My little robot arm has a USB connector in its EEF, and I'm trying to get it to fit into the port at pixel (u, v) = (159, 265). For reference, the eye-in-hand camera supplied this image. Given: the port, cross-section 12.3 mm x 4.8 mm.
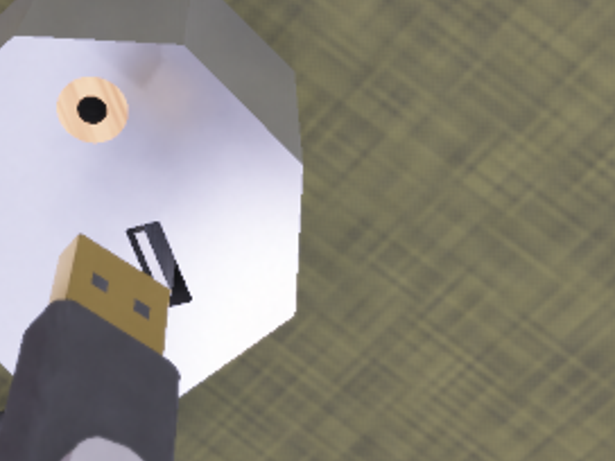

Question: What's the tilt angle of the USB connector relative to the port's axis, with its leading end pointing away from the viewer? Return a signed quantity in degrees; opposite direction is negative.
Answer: -10.0
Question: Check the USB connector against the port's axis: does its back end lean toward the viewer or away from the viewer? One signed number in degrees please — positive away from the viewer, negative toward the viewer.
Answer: 10.0
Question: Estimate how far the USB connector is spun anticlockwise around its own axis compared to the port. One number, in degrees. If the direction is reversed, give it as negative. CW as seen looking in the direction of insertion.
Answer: 32.9
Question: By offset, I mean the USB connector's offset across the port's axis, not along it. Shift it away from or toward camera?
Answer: Away
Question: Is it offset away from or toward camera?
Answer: Toward
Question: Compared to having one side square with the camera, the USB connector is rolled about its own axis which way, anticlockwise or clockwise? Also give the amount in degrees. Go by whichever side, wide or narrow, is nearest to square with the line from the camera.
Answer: 27.0° clockwise
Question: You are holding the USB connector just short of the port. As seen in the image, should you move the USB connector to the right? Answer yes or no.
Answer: Yes
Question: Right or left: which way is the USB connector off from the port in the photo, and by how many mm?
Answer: Left, 5.0 mm
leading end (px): [114, 271]
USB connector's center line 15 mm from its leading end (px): [98, 374]
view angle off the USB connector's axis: 41.5°
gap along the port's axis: 23.0 mm
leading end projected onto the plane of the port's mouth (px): [134, 177]
